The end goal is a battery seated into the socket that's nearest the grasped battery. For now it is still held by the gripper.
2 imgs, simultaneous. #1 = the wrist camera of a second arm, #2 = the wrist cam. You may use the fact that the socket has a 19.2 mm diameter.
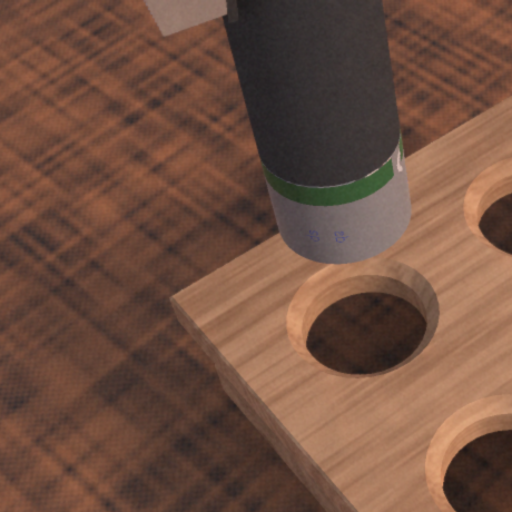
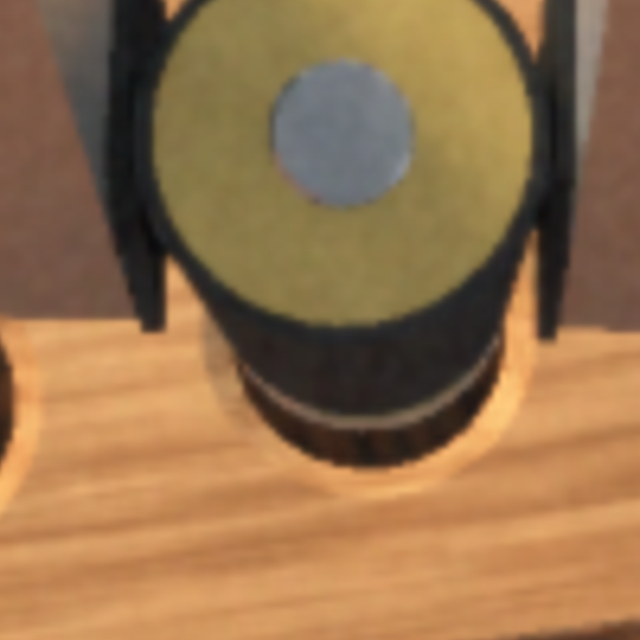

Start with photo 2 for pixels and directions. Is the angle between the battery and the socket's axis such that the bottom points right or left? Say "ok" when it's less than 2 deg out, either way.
ok
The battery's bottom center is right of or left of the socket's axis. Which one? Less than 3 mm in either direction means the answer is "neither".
neither
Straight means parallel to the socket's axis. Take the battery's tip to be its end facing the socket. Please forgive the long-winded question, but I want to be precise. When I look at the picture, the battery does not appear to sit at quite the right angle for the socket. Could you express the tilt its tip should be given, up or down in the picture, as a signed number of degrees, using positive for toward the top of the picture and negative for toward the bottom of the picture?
-2°
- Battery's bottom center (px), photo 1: (345, 216)
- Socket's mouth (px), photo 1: (363, 315)
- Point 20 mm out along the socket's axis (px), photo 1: (346, 226)
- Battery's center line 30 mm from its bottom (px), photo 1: (309, 38)
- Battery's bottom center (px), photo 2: (363, 284)
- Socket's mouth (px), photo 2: (368, 329)
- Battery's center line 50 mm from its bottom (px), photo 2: (348, 180)
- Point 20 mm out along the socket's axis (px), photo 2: (365, 290)
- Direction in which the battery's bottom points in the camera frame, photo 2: [-0.03, 0.01, 1.00]
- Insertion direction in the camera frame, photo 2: [-0.03, 0.05, 1.00]
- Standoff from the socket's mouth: 22.1 mm
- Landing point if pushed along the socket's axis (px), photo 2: (367, 328)
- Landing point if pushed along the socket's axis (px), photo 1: (363, 315)
